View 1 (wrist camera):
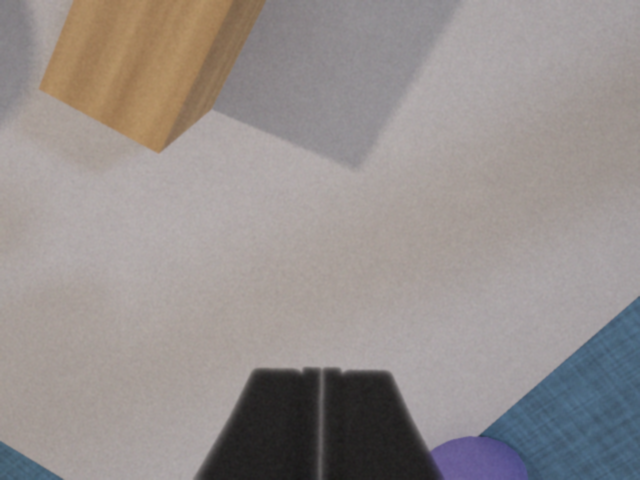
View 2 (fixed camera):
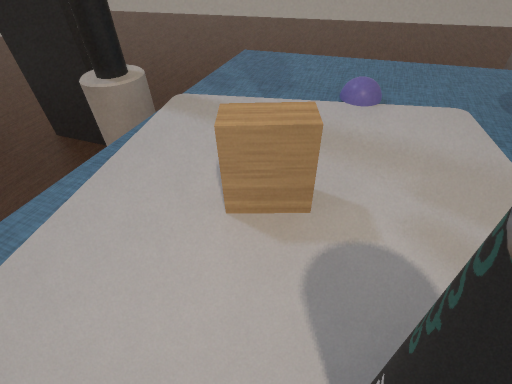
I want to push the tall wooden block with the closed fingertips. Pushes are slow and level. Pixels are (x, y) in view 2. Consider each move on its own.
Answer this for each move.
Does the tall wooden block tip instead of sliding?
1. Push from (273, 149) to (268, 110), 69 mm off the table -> Yes.
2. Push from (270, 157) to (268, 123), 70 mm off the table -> Yes.
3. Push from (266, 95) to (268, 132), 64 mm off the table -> Yes.
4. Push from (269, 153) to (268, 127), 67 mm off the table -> Yes.
